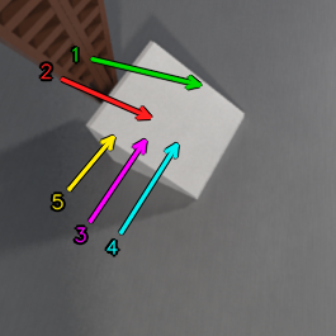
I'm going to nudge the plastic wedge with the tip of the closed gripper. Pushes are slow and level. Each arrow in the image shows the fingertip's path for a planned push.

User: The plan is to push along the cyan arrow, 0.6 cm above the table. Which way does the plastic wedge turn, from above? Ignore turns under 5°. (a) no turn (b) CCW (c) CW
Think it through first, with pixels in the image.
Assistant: The push goes from (121, 232) to (176, 145).
In the image, it goes mostly up.
The center of mass is at (164, 120). Projected to the push's height, it's at (166, 126).
The push's line passes right of the center of mass.
Pushing up, right of the center of mass, turns it counterclockwise.
Answer: b
